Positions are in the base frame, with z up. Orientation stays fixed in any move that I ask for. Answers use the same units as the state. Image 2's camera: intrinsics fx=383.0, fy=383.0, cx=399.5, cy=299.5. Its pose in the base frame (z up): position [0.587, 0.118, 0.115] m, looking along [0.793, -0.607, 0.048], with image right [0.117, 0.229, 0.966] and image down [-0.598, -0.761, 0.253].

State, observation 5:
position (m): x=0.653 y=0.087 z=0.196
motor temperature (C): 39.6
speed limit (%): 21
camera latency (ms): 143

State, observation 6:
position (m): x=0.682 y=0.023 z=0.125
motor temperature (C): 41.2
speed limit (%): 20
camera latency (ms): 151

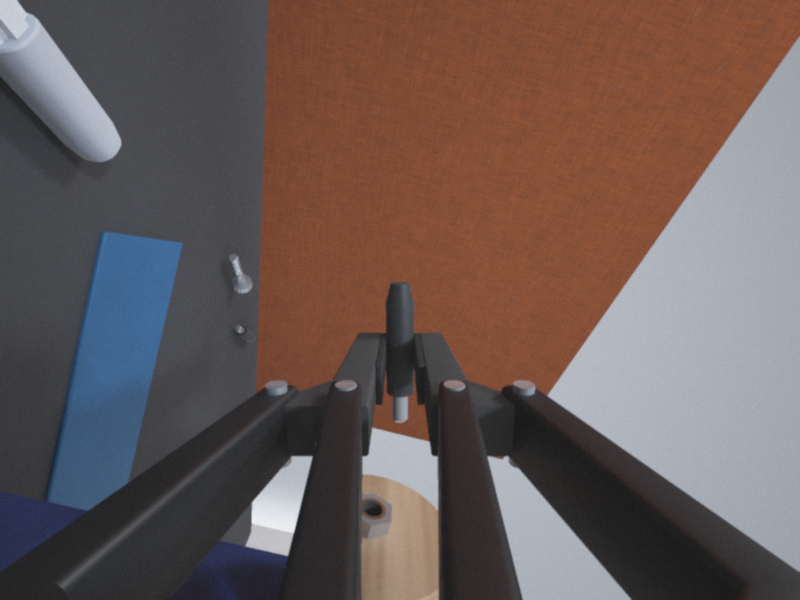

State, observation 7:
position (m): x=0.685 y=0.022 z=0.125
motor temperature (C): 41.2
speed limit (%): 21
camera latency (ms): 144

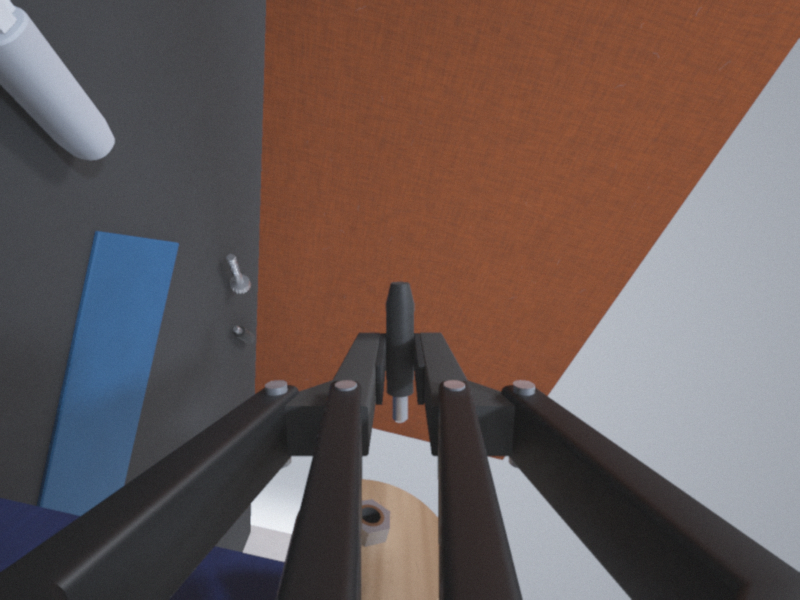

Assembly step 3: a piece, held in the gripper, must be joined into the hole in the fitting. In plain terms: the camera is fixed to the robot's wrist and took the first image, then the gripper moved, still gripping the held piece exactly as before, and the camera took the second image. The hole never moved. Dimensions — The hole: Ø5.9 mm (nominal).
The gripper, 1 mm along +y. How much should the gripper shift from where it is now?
x=0.000 y=0.001 z=0.000
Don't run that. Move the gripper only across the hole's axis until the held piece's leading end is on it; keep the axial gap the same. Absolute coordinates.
x=0.653 y=0.039 z=0.120
